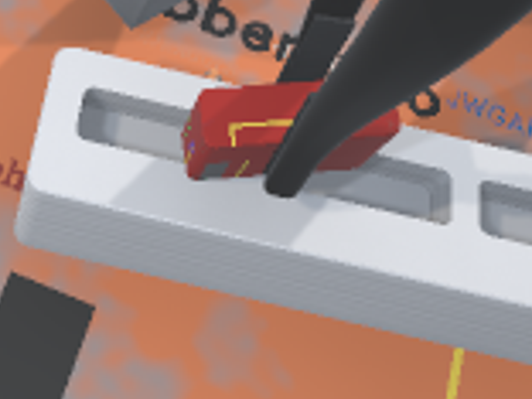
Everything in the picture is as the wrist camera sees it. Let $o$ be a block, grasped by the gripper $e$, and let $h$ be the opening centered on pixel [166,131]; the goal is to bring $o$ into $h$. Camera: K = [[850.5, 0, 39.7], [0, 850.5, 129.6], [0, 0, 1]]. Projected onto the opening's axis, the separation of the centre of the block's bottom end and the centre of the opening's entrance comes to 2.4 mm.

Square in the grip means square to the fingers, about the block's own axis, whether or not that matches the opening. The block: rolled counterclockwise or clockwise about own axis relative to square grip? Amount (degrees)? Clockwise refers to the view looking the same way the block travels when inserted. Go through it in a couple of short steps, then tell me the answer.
Across its leading end, its midline runs from [183, 154] to [357, 142]
Square in the fingers, that would run from [183, 131] to [359, 165]
So it's rolled about 16° counterclockwise
Final answer: Counterclockwise, 16°
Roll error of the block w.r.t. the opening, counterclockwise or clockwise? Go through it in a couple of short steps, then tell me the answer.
Across its leading end, its midline runs from [183, 154] to [357, 142]
Matched to the opening, that would run from [183, 131] to [359, 165]
So it's rolled about 16° counterclockwise
Final answer: Counterclockwise
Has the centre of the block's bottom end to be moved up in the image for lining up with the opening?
Yes
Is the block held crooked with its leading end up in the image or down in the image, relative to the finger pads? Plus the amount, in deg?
Up, 6°
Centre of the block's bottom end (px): [270, 148]
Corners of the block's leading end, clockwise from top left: [179, 128], [351, 116], [363, 169], [187, 181]
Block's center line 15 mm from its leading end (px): [291, 121]
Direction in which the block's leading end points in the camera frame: [0.00, 0.35, 0.94]
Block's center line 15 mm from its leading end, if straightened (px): [299, 116]
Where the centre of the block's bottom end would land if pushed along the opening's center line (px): [266, 153]
